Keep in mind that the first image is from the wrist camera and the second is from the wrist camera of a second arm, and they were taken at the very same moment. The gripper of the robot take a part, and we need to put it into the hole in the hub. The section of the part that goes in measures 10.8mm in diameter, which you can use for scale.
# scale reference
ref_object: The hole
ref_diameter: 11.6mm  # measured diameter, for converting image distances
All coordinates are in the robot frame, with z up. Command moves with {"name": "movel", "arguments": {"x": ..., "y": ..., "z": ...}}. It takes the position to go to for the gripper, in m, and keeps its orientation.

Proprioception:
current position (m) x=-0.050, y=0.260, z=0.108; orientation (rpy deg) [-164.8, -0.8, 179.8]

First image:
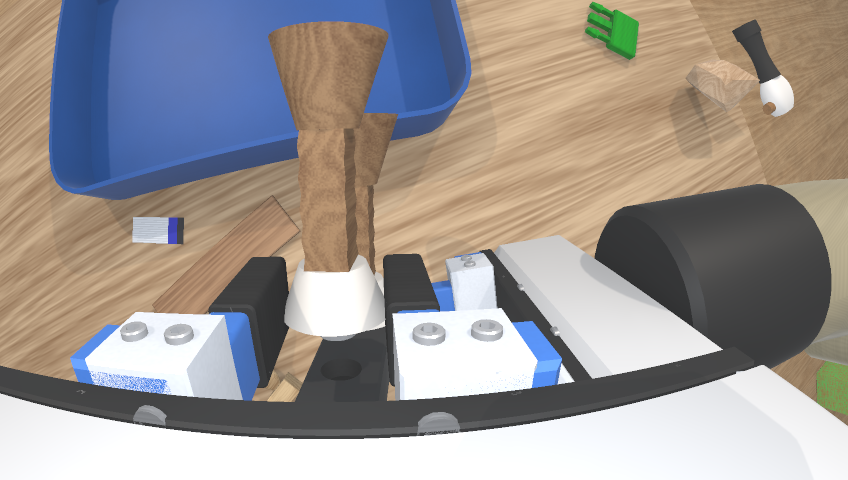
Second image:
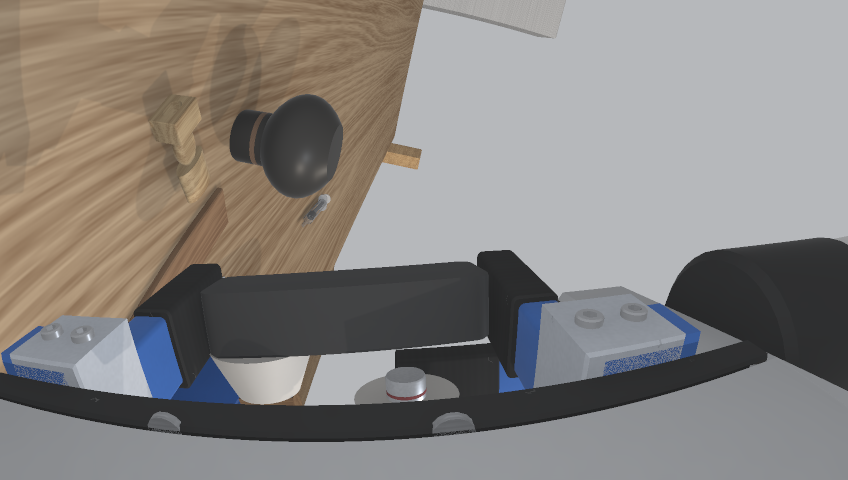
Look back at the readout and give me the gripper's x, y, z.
x=-0.050, y=0.260, z=0.108
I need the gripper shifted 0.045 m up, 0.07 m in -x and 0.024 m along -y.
{"name": "movel", "arguments": {"x": -0.120, "y": 0.236, "z": 0.153}}
